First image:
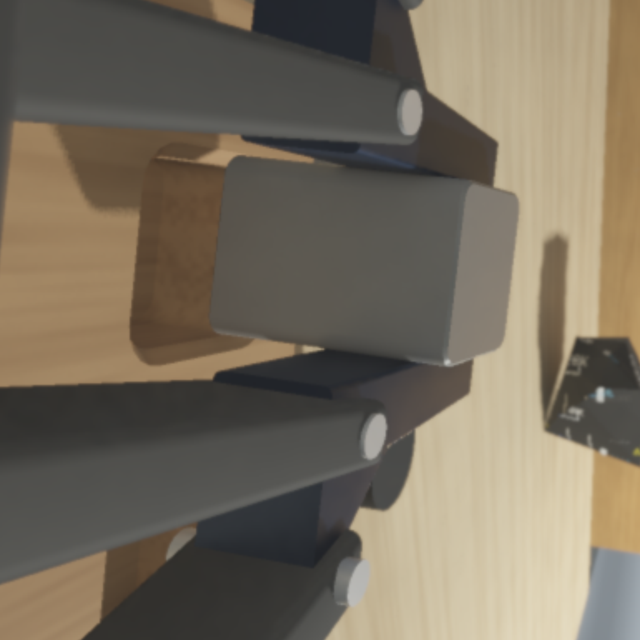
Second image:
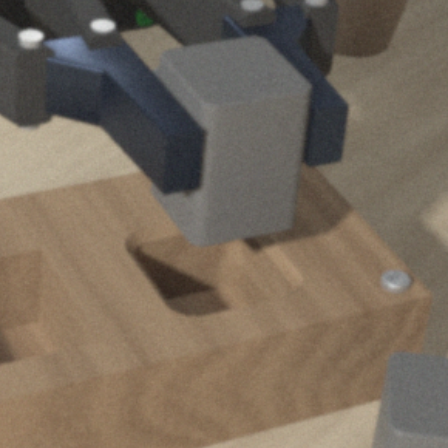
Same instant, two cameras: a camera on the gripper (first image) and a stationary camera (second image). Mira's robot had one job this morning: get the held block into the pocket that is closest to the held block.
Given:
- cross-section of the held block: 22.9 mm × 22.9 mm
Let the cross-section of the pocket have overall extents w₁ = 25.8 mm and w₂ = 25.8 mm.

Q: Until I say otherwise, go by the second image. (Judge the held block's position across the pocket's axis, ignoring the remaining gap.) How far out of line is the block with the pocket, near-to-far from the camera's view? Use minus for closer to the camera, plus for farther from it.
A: +4 mm
